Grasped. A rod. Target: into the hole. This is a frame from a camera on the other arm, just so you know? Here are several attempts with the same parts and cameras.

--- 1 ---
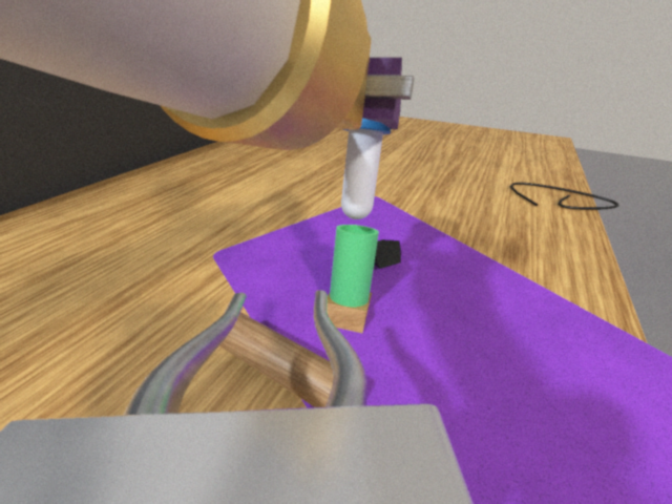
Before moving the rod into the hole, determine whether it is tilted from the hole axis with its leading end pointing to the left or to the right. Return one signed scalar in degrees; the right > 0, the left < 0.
0

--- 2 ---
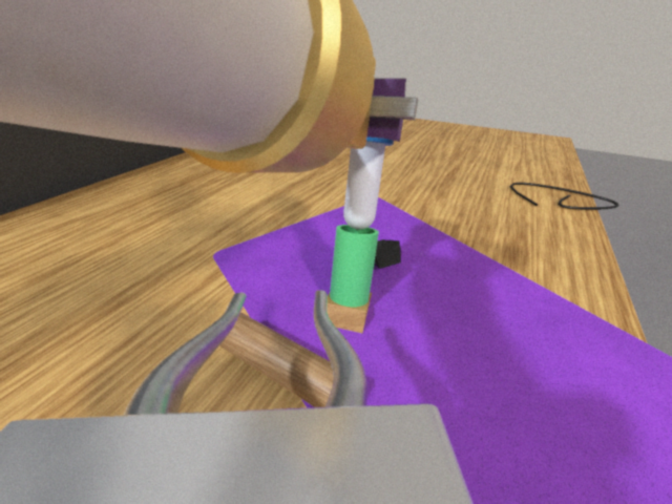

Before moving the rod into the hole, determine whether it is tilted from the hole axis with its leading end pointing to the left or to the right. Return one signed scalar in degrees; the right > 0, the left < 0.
0

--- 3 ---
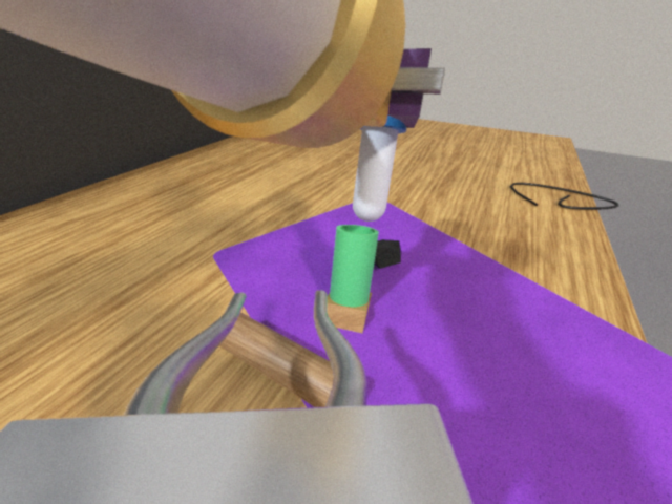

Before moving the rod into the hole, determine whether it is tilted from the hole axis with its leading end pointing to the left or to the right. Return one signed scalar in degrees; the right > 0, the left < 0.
0

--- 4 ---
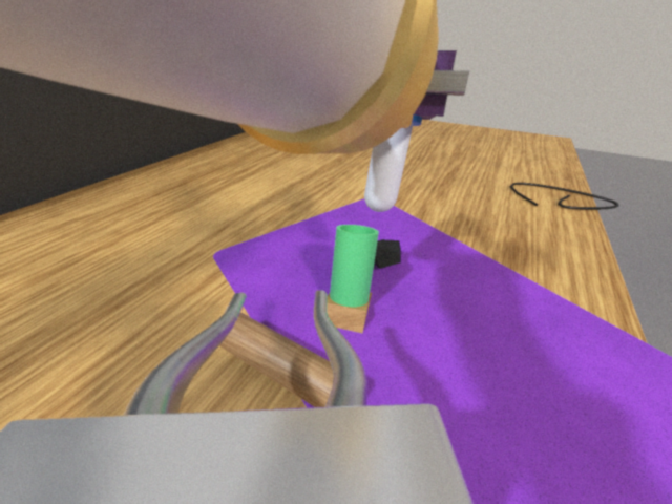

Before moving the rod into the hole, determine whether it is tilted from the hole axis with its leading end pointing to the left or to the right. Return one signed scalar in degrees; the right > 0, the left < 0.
-3

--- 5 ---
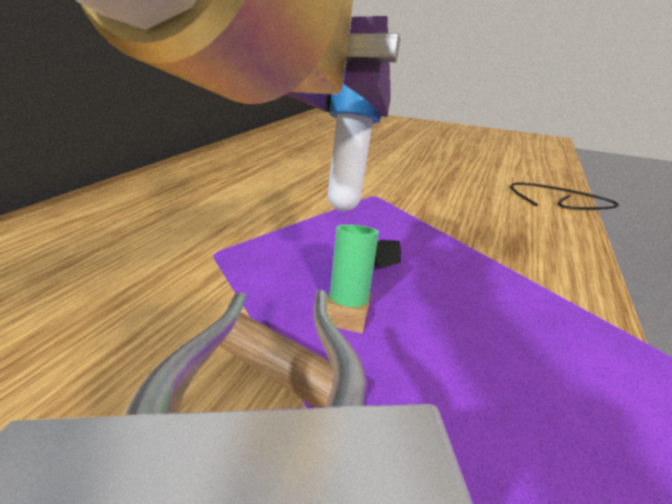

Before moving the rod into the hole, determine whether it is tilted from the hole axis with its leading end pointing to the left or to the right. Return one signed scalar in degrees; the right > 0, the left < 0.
-2

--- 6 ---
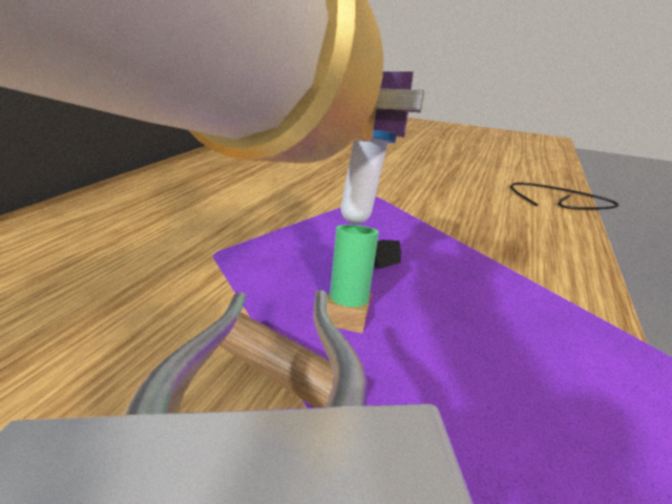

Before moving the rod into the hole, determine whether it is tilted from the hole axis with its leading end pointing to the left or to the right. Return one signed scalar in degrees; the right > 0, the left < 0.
-5
